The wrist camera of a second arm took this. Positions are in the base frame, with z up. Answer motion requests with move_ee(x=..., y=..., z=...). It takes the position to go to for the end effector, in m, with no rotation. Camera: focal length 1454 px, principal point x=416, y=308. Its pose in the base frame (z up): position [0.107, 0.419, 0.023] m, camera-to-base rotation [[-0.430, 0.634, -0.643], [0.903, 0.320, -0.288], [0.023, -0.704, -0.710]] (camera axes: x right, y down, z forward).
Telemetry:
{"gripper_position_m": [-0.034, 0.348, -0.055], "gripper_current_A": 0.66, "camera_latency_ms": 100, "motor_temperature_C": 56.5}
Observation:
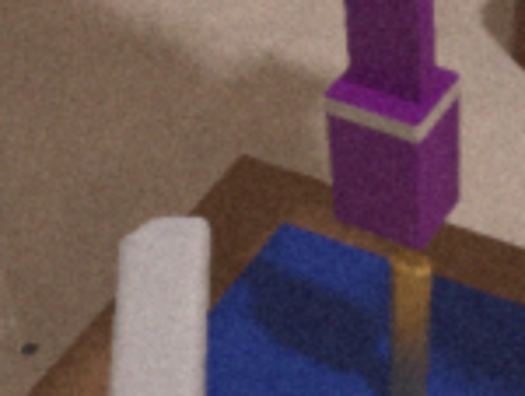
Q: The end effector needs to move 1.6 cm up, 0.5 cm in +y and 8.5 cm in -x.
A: move_ee(x=-0.119, y=0.353, z=-0.039)

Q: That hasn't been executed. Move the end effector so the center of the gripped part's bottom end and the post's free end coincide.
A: move_ee(x=-0.036, y=0.350, z=-0.066)

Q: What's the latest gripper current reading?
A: 0.66 A
